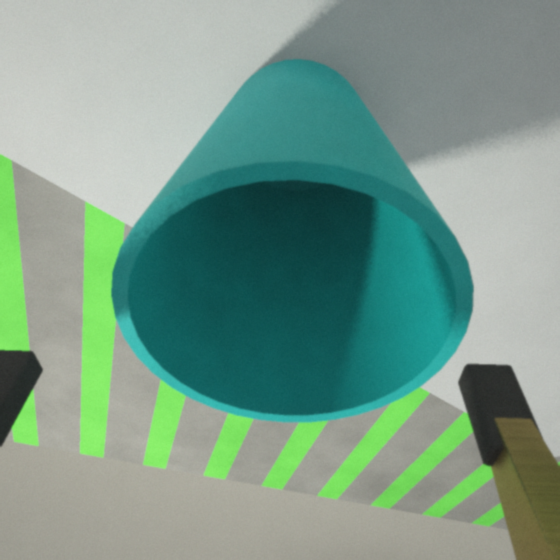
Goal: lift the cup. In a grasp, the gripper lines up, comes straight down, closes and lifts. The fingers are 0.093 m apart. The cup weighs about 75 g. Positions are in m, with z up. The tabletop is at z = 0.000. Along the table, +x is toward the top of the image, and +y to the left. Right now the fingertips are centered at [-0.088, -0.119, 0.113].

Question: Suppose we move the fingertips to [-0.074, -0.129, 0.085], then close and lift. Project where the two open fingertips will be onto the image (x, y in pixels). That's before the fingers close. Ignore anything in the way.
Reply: [107, 241] and [483, 249]

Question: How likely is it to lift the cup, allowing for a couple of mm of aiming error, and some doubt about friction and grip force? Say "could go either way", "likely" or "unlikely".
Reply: likely

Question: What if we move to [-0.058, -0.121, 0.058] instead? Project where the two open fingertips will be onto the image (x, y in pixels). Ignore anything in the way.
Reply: [97, 131] and [442, 136]

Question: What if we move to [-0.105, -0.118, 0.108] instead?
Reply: [64, 390] and [430, 402]
